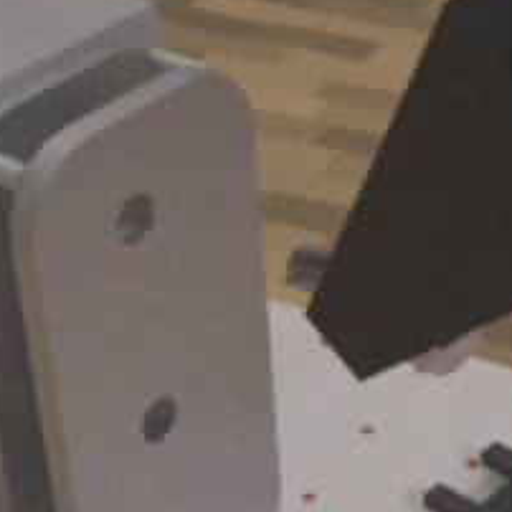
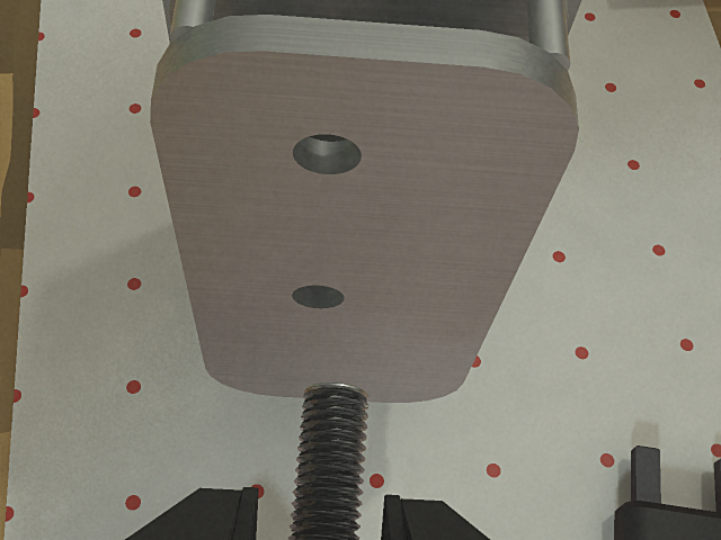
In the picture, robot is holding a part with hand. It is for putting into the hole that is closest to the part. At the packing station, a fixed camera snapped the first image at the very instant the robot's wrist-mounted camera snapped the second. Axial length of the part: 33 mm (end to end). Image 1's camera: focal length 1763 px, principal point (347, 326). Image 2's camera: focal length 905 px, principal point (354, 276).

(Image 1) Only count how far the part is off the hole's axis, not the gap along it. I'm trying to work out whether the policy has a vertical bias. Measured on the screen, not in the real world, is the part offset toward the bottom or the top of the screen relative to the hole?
Top
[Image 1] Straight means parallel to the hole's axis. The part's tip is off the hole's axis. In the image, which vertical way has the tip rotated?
Up
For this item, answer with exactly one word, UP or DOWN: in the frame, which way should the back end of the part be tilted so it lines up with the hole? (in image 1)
UP
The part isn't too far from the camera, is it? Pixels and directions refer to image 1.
Yes, it is.
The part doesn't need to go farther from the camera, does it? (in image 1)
No, it doesn't.
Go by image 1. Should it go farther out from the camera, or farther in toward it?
Farther in toward the camera, 1.0 mm.
